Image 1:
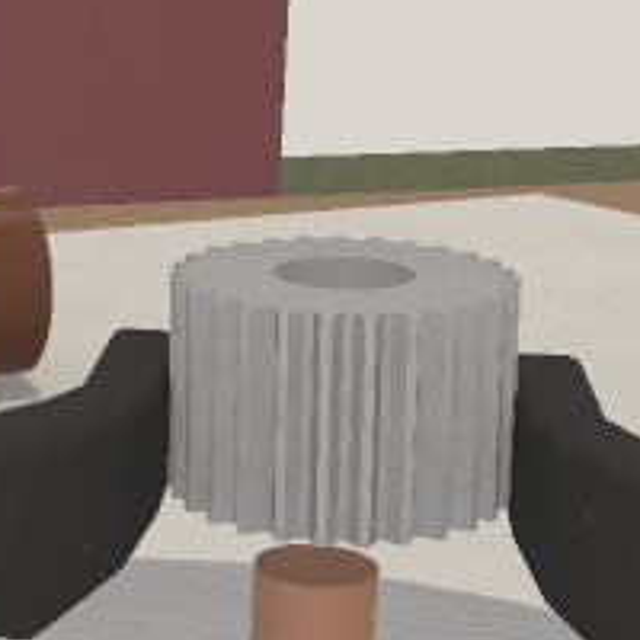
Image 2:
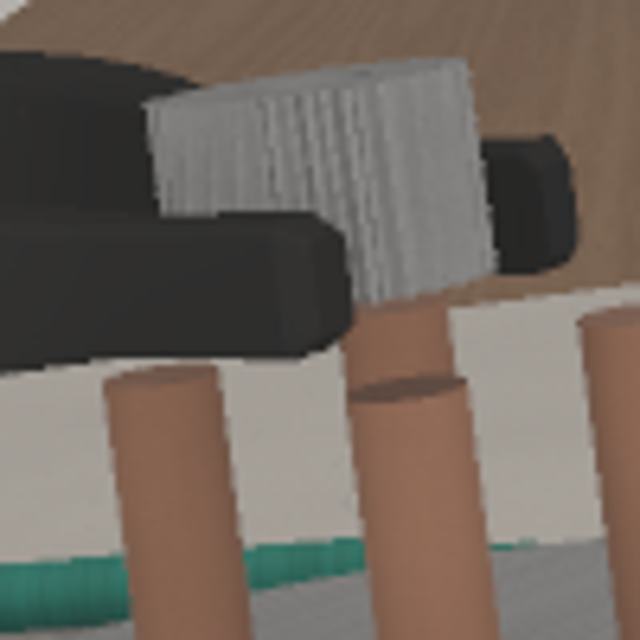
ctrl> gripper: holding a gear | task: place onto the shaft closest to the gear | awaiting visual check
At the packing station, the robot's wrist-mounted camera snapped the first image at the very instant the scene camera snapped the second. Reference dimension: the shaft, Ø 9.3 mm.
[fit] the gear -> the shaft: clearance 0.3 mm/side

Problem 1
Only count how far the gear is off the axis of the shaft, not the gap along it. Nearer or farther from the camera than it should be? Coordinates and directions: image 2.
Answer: farther
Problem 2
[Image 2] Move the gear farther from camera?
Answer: No
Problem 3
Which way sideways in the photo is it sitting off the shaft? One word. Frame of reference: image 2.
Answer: left
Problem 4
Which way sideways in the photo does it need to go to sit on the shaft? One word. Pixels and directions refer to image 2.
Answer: right
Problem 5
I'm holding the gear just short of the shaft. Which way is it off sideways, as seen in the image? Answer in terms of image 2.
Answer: Left.
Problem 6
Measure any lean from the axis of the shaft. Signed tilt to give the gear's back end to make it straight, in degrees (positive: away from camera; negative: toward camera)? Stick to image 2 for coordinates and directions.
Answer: -3°
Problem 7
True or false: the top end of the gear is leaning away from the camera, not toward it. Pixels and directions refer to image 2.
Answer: True
